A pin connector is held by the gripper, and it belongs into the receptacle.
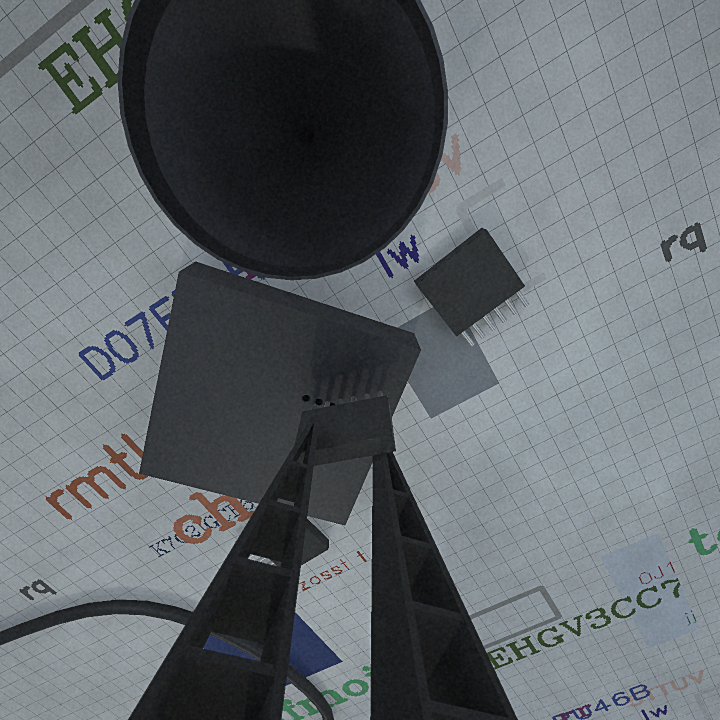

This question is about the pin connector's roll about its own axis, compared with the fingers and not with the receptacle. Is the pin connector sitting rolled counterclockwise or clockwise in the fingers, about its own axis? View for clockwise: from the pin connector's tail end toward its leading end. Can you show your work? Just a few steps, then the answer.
Across its leading end, its midline runs from [313, 406] to [381, 393]
Square in the fingers, that would run from [313, 389] to [380, 410]
So it's rolled about 31° counterclockwise
Answer: Counterclockwise

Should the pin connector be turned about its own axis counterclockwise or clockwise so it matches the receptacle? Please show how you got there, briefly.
Across its leading end, its midline runs from [313, 406] to [381, 393]
Matched to the receptacle, that would run from [313, 389] to [380, 410]
So it's rolled about 31° counterclockwise
Answer: Clockwise

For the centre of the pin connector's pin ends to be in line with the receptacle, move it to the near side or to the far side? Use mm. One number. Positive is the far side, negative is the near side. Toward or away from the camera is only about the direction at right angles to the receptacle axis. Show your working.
Leading end at [347, 399], receptacle at [337, 408]
Gap along the axis ≈ 0.8 mm
Pushed straight in, it lands at [347, 398]
Its miss has a component of 9.5 px to the near side
Scale that way ≈ 2.3 px/mm
Offset = 9.5 / 2.3 = 4.1 mm
Answer: 4.1

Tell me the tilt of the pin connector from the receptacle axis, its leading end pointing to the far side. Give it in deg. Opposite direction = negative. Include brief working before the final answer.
If it were straight, the pin connector would be seen about 28° from end-on
It's seen about 28° from end-on
Its tail end leans 28 - 28 = 0°
Answer: 0

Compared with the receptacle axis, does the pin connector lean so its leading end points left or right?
Right

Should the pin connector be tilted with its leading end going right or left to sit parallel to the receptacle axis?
Left
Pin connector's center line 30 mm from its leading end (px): [344, 443]
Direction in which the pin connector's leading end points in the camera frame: [0.00, -0.38, 0.92]
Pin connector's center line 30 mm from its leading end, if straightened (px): [347, 444]
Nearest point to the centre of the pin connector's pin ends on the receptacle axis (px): [337, 409]
